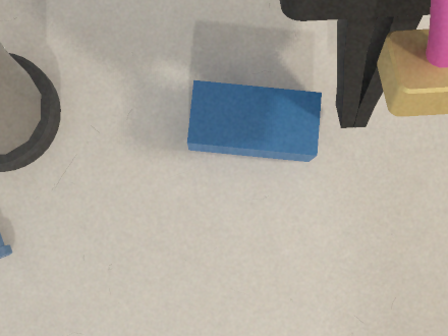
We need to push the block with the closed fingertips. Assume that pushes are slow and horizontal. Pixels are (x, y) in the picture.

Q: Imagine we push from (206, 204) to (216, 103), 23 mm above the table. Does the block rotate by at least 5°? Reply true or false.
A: true

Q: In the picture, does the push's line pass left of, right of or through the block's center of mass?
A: Left of it

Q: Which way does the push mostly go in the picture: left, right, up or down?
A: up
